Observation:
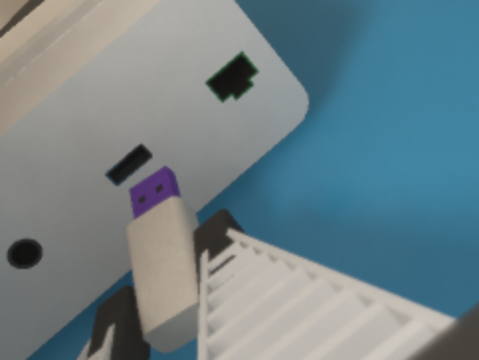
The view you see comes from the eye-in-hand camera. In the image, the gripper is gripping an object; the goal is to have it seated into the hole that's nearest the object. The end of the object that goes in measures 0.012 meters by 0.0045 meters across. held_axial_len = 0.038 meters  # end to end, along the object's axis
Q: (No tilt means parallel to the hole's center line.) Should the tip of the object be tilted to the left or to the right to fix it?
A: The tip should be tilted to the left.
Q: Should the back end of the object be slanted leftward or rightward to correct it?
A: It should be slanted rightward.
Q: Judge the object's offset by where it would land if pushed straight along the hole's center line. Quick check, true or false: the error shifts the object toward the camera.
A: False
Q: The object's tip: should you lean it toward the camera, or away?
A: away
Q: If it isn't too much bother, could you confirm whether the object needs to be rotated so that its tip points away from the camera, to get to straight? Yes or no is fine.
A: Yes
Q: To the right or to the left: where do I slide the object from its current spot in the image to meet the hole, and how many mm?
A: To the left, 4 mm
